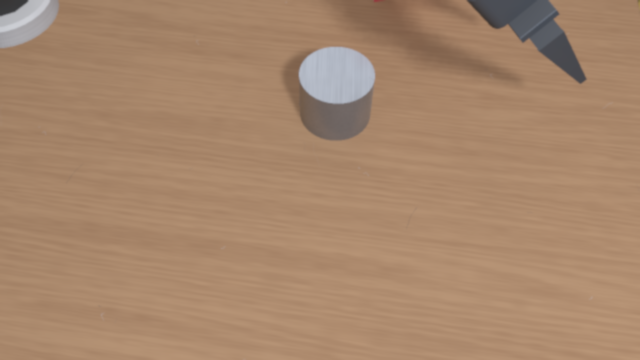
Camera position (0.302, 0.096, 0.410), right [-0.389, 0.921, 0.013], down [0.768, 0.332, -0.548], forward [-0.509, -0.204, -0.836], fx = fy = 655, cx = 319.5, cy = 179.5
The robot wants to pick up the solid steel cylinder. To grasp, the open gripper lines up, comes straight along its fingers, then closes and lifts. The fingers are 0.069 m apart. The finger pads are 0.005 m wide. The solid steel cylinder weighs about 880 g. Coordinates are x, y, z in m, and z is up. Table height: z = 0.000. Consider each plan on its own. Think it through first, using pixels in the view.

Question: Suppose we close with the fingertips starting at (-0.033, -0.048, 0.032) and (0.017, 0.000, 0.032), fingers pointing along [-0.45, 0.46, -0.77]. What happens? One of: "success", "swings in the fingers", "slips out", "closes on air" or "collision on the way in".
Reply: Open fingertips: (311, 56) and (344, 121)
Their height above the table: 0.032 m
Way in: clear.
The fingers overlap it by 0.018 m from their tips.
Width at the pads: 0.055 m
Once gripped, the pads press on it about 10° from head-on.
Weight: about 880 g
Center of mass: (336, 94)
The pads can hold that.
Answer: success

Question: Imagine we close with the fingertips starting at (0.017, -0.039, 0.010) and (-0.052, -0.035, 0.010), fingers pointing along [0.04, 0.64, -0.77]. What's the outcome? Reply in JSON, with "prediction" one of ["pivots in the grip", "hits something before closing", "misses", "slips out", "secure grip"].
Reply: Open fingertips: (296, 124) and (335, 65)
Their height above the table: 0.010 m
Way in: clear.
The fingers overlap it by 0.018 m from their tips.
They meet a corner or a slope.
That's too steep for friction to hold.
Answer: {"prediction": "slips out"}

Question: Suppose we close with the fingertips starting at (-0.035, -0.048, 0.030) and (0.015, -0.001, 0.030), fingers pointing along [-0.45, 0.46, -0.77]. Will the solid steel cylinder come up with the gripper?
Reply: Open fingertips: (311, 56) and (344, 120)
Their height above the table: 0.030 m
Way in: clear.
The fingers overlap it by 0.021 m from their tips.
Width at the pads: 0.055 m
Once gripped, the pads press on it about 10° from head-on.
Weight: about 880 g
Center of mass: (336, 94)
The pads can hold that.
Answer: Yes

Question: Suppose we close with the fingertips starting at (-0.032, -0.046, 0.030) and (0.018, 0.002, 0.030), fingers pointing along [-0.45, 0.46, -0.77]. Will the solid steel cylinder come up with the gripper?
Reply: Open fingertips: (312, 59) and (346, 124)
Their height above the table: 0.030 m
Way in: clear.
The fingers overlap it by 0.021 m from their tips.
Width at the pads: 0.055 m
Once gripped, the pads press on it about 10° from head-on.
Weight: about 880 g
Center of mass: (336, 94)
The pads can hold that.
Answer: Yes.

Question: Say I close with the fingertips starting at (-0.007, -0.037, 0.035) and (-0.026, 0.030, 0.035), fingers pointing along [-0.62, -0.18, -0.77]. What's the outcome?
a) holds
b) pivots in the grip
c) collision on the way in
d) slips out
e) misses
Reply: Open fingertips: (311, 81) and (402, 90)
Their height above the table: 0.035 m
Way in: a finger hits the solid steel cylinder at (307, 83).
Answer: c

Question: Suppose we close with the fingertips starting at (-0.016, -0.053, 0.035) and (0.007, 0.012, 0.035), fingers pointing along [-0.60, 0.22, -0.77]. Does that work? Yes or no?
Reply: Open fingertips: (296, 66) and (364, 114)
Their height above the table: 0.035 m
Way in: clear.
The fingers overlap it by 0.015 m from their tips.
Width at the pads: 0.054 m
Once gripped, the pads press on it about 15° from head-on.
Weight: about 880 g
Center of mass: (336, 94)
The pads can hold that.
Answer: Yes
